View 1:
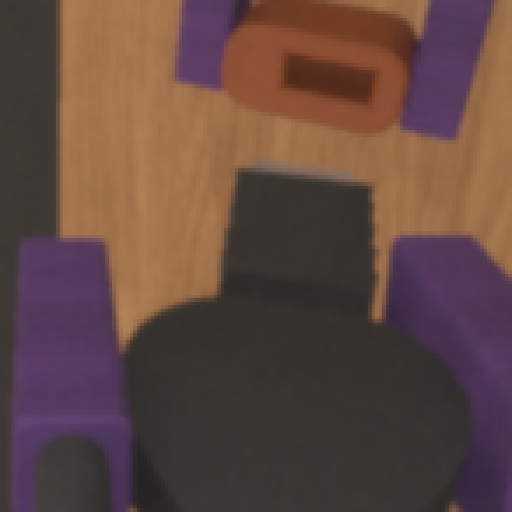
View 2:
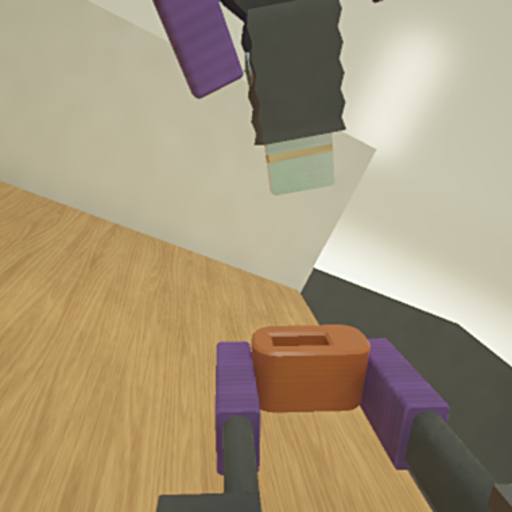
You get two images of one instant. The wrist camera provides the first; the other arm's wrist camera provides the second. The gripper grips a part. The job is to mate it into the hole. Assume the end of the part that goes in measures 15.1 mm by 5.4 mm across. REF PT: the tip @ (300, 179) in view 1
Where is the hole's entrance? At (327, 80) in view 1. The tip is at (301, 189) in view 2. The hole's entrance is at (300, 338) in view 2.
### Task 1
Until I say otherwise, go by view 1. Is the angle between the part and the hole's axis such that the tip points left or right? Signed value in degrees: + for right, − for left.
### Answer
-9.2
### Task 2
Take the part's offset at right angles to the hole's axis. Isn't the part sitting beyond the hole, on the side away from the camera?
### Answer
No
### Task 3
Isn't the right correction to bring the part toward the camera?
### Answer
No
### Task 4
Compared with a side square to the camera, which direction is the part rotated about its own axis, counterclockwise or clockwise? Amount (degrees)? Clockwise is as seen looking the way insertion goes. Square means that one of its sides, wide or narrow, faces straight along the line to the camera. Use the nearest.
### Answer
clockwise, 4.0 degrees
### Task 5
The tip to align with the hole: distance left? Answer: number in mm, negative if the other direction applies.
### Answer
3
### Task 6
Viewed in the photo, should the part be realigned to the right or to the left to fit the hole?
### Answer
Left
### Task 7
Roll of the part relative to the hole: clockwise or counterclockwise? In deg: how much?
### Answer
counterclockwise, 2.3 degrees
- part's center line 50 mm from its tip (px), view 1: (286, 400)
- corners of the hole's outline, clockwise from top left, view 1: (287, 55), (376, 73), (368, 107), (281, 88)
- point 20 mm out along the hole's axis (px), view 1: (308, 123)
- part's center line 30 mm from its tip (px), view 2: (289, 46)
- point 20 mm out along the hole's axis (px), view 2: (305, 275)
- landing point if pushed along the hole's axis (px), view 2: (291, 340)
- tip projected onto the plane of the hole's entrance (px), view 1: (343, 78)
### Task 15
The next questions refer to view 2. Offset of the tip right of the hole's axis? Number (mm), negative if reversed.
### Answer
-3
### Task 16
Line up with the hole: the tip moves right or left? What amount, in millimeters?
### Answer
right, 3 mm
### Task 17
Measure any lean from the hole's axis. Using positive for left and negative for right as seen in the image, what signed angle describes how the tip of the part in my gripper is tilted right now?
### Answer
-9.2°
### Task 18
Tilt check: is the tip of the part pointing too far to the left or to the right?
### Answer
right
